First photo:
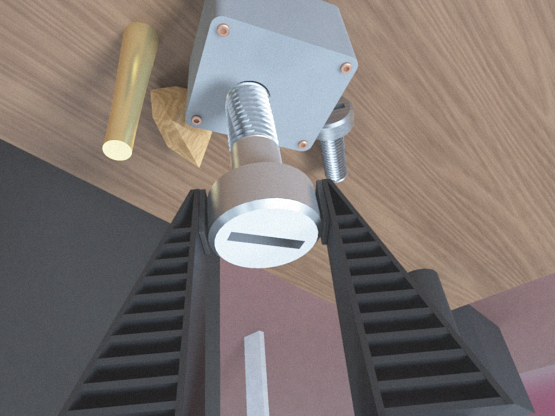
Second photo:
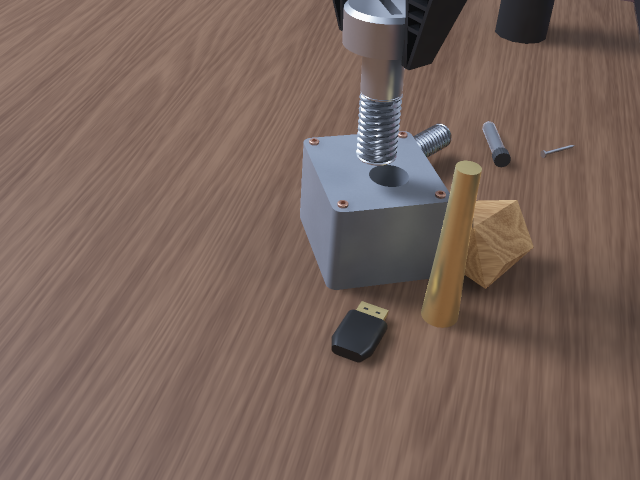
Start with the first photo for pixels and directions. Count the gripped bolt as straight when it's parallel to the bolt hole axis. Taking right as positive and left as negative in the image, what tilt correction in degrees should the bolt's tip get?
3°

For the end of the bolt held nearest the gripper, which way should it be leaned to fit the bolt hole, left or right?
left

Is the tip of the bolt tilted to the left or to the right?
The tip is tilted to the left.

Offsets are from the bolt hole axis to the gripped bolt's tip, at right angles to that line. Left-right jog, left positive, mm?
-0.9 mm

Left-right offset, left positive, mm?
0.9 mm

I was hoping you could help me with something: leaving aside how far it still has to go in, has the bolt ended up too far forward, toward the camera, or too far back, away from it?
forward

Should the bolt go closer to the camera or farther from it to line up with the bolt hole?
Farther

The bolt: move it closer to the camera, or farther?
Farther
